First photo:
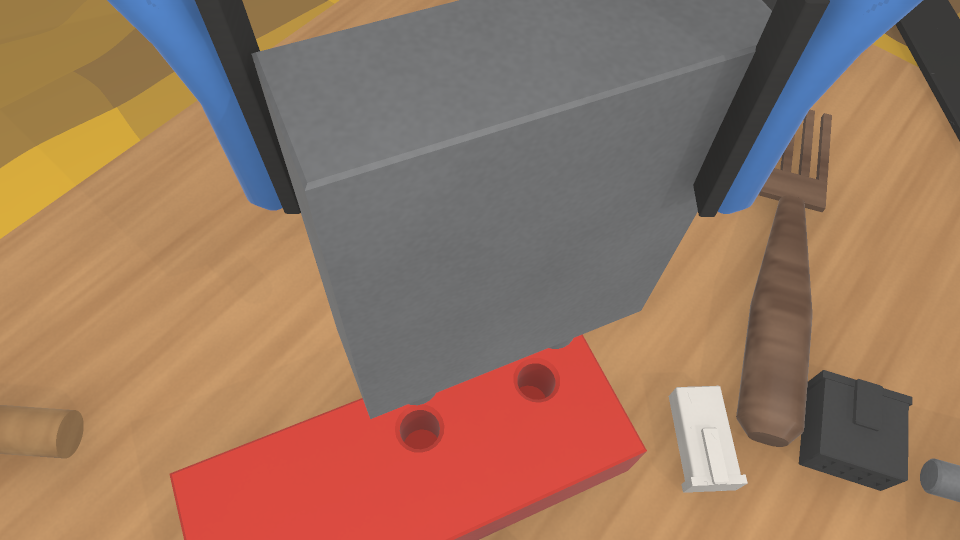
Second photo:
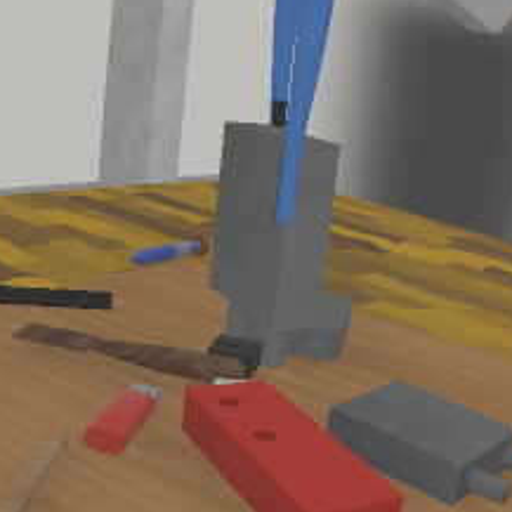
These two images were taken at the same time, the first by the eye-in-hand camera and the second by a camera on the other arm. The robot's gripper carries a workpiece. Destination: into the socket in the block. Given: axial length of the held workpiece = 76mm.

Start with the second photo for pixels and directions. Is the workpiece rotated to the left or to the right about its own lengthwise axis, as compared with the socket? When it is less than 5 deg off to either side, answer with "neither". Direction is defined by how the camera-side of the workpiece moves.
neither
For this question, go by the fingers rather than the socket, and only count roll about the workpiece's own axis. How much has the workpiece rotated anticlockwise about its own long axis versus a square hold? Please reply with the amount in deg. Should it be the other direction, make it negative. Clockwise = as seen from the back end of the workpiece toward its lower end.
24
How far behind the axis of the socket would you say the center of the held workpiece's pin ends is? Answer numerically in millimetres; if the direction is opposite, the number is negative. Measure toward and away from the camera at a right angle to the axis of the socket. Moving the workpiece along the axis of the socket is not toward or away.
0.1
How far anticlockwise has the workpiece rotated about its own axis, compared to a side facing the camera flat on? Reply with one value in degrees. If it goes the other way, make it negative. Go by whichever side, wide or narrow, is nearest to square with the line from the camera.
30
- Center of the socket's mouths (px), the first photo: [479, 403]
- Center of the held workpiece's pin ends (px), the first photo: [486, 357]
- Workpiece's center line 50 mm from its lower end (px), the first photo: [509, 204]
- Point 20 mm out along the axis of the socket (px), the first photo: [484, 370]
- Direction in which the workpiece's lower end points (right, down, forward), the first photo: [-0.05, 0.49, 0.87]
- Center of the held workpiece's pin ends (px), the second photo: [253, 349]
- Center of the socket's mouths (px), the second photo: [246, 416]
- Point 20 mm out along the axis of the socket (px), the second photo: [252, 365]
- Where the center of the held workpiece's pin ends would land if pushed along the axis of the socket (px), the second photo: [245, 416]
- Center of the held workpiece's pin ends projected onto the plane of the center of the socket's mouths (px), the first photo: [480, 402]
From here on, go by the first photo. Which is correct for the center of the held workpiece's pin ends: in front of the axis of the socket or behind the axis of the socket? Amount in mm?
Behind, 0.2 mm
